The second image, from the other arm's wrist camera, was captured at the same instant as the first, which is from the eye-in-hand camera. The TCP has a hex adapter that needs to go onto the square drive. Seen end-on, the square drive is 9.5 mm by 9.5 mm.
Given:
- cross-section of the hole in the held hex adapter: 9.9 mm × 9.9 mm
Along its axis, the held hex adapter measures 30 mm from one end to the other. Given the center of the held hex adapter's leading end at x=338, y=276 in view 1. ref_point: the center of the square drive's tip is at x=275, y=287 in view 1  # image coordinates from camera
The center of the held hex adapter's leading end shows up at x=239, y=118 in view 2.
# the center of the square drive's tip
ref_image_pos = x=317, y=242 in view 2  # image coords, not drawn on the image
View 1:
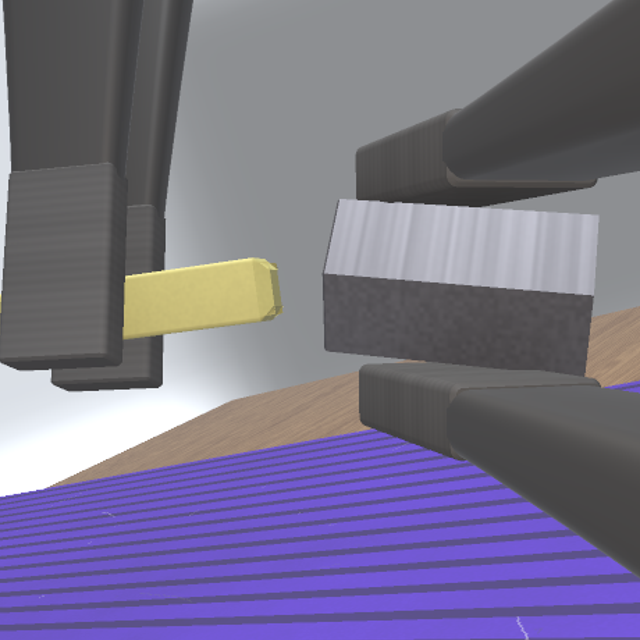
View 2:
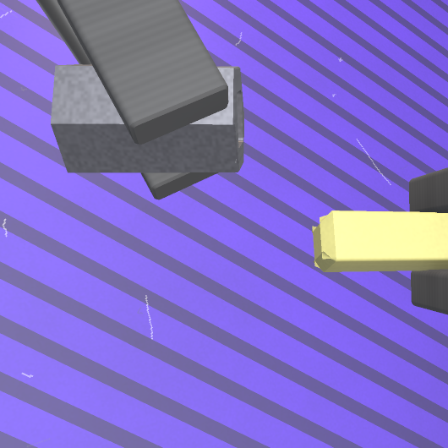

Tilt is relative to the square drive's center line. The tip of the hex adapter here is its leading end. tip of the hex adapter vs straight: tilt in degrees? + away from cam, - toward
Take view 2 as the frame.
-13°
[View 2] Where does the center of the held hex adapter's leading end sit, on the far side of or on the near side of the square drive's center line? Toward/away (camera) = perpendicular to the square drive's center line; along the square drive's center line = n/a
Far side
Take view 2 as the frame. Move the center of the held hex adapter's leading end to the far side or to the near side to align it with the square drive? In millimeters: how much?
9 mm to the near side
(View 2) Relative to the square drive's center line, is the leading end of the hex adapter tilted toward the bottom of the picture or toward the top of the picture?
Up
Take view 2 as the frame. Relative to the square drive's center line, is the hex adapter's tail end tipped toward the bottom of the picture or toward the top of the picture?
Down
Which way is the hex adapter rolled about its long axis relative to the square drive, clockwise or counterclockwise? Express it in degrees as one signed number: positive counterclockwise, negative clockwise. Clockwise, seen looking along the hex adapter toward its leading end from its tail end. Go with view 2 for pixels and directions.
-32
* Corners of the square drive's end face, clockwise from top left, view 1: x=267, y=261, x=277, y=262, x=284, y=312, x=274, y=314
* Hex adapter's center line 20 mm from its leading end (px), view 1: x=502, y=289
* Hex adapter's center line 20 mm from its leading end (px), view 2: x=129, y=117
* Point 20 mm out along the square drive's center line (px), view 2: x=205, y=242
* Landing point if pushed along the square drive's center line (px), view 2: x=308, y=122
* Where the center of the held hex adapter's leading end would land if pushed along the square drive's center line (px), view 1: x=238, y=290
